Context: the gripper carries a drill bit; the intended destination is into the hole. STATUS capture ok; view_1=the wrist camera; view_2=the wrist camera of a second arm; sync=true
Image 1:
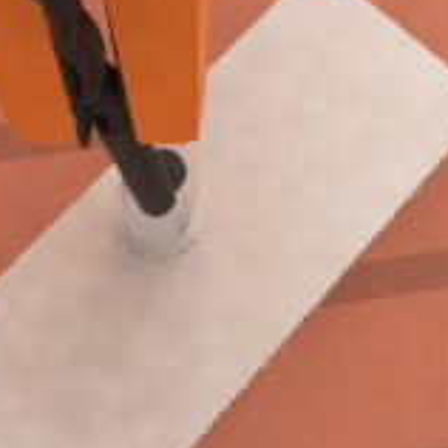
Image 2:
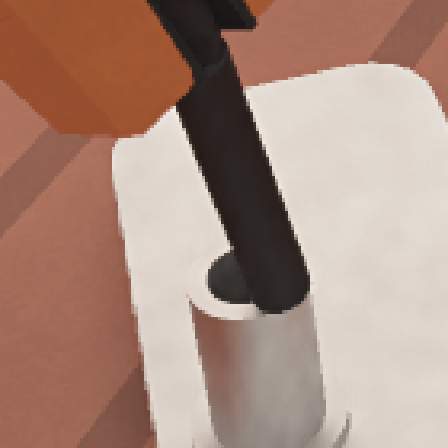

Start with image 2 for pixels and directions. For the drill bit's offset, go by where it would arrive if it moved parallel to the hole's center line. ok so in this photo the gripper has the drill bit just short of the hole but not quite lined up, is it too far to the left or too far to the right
too far to the right
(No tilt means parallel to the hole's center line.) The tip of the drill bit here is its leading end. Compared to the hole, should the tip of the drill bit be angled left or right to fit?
Left.
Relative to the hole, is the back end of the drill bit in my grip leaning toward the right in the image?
No
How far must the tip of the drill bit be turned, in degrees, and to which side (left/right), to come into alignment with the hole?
8 degrees, left
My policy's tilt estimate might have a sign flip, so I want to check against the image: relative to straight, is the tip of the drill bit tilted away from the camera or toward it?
The tip is tilted away from the camera.
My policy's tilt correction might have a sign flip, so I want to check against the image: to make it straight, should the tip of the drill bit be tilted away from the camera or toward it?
The tip should be tilted toward the camera.
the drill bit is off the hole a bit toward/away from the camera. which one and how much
toward, 3.4 mm
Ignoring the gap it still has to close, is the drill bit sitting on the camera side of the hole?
Yes
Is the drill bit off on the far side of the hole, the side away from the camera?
No
